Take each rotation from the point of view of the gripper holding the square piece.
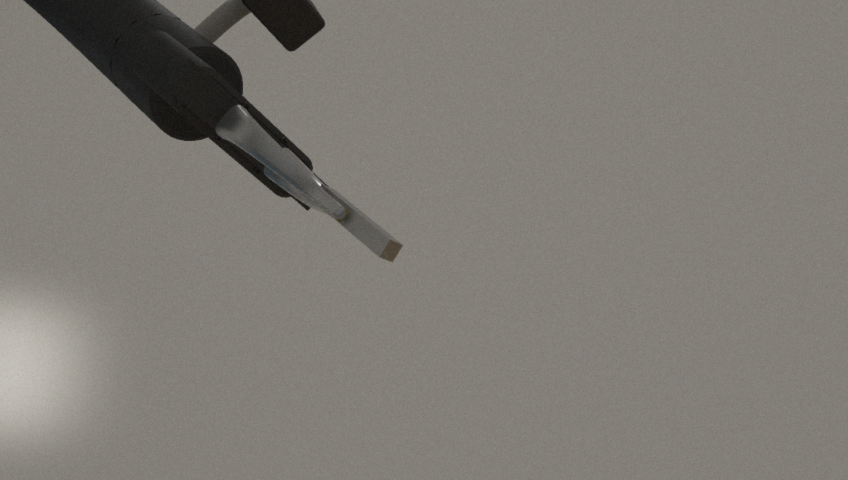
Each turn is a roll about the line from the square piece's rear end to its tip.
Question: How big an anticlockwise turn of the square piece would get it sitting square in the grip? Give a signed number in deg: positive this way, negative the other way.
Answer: 13
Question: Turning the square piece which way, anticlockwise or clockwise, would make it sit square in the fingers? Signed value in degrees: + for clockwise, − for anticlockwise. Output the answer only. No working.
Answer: -13
